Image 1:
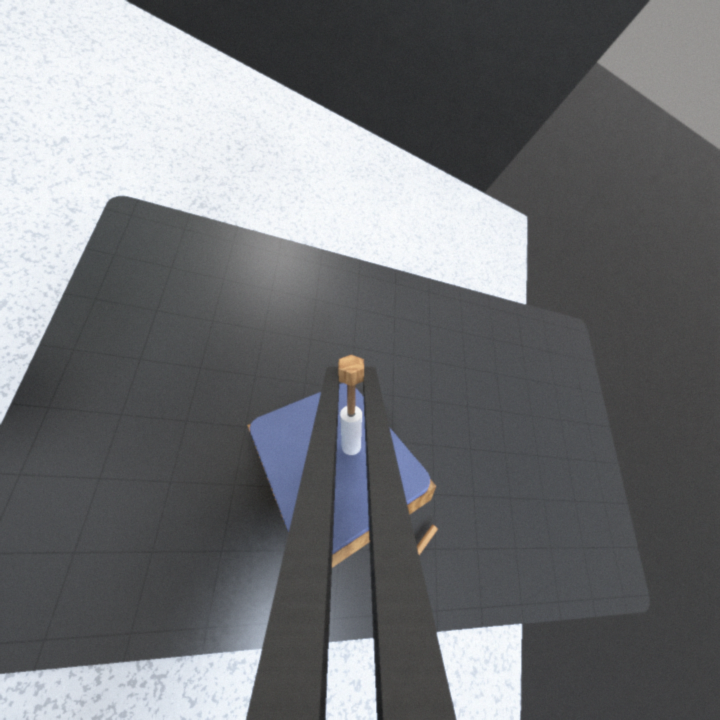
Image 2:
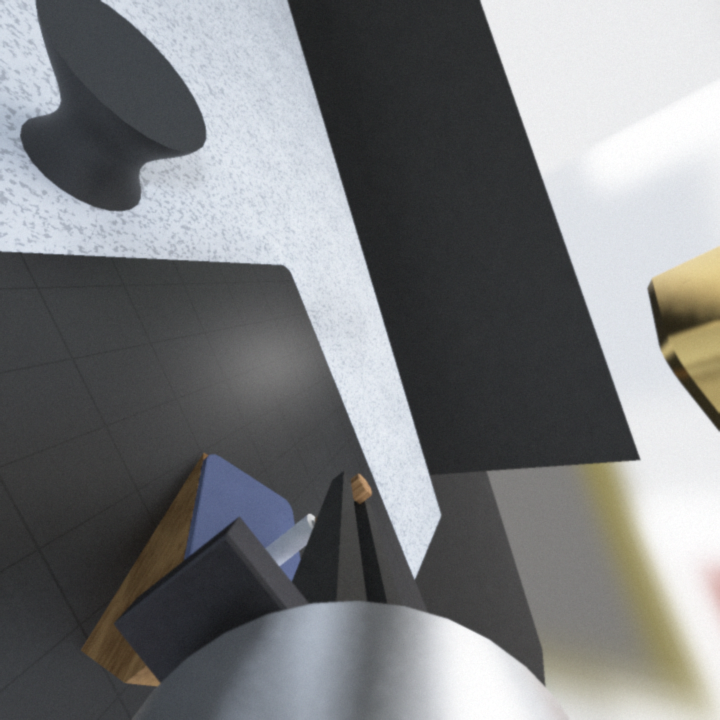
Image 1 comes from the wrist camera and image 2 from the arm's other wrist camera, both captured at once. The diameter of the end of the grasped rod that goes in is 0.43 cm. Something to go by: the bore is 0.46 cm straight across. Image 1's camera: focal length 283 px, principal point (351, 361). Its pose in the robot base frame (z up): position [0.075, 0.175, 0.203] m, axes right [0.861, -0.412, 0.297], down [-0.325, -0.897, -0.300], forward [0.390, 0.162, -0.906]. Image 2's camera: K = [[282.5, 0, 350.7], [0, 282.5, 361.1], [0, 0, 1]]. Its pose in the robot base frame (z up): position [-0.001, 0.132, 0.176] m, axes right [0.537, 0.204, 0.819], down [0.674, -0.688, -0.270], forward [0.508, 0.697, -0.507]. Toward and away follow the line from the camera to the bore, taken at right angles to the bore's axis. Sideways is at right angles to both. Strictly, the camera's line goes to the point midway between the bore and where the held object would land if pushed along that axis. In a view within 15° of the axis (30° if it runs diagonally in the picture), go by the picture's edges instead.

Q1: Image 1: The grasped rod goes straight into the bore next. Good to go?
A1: Yes. It's lined up and straight, so slide it straight in.
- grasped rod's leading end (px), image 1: (351, 411)
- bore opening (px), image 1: (351, 413)
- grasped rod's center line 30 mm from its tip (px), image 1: (351, 368)
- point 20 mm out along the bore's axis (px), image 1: (351, 387)
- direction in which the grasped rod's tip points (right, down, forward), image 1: [0.00, 0.77, 0.64]
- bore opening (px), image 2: (314, 524)
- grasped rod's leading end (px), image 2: (316, 521)
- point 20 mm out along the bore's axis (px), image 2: (342, 501)
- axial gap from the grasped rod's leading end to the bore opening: 1.9 mm
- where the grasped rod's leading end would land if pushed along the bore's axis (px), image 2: (314, 524)
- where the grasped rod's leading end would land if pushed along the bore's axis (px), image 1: (351, 413)
